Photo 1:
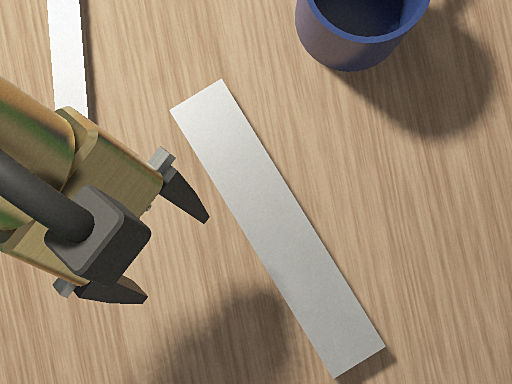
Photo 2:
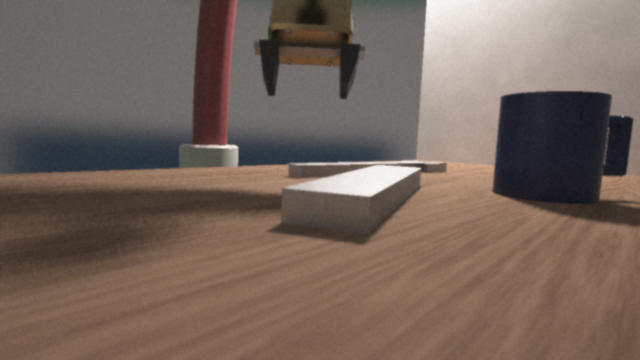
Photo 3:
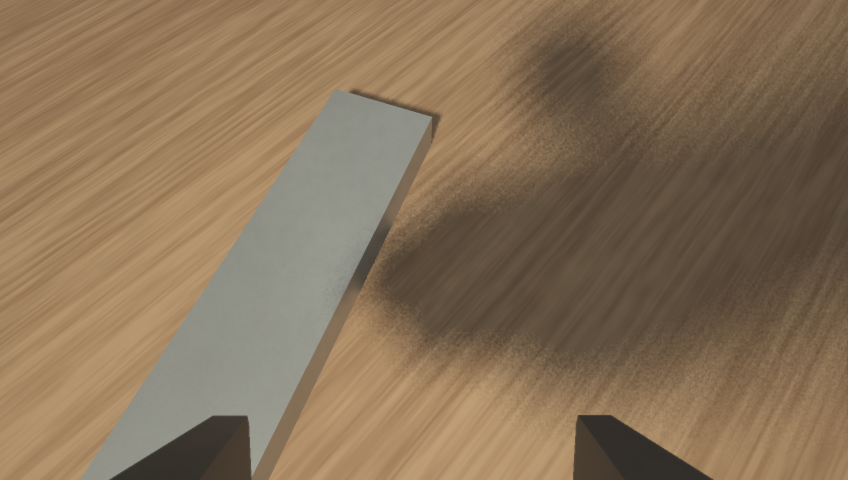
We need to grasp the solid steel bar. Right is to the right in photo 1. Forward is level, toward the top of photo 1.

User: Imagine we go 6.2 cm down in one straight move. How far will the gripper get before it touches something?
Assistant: All the way
